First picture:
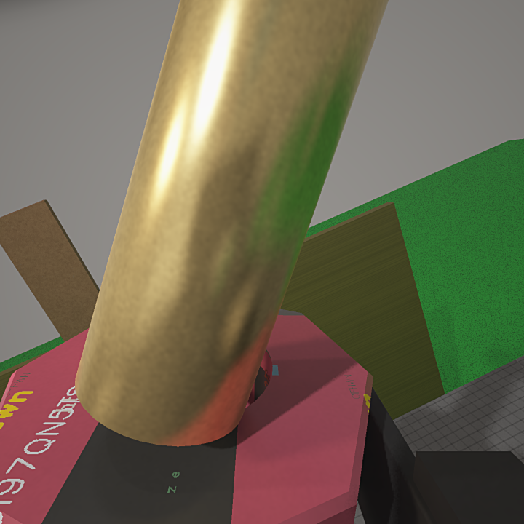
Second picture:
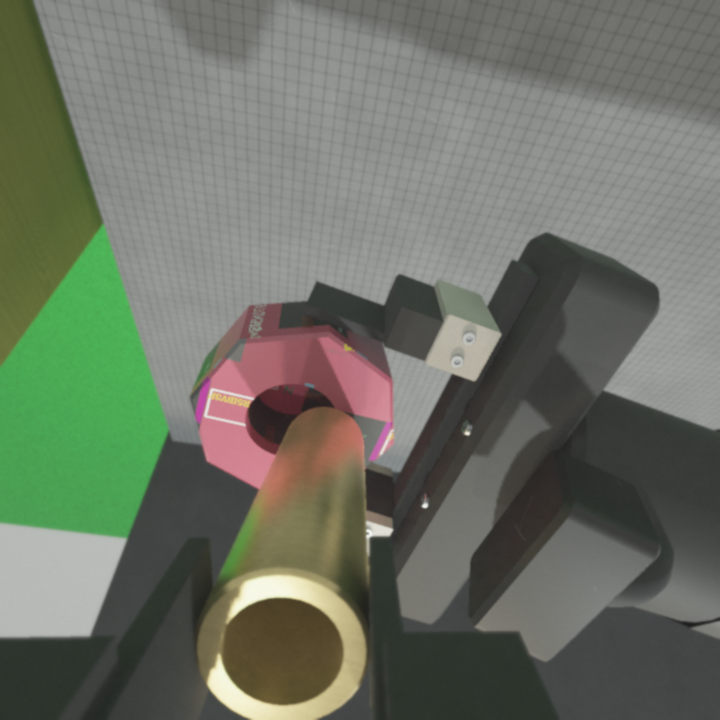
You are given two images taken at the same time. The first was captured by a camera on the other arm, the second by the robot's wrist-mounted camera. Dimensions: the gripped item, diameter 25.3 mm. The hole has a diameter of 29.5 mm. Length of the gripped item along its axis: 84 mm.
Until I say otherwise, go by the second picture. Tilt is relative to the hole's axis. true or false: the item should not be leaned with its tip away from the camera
true
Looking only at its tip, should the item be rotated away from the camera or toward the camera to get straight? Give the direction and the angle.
Toward the camera, 20°
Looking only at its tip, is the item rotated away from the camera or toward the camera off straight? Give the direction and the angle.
Away from the camera, 20°
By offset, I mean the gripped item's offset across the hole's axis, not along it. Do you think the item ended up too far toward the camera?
No
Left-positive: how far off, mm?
-10 mm
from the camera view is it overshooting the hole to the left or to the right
to the right
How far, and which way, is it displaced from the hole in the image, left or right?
10 mm right
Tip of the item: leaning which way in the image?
Right
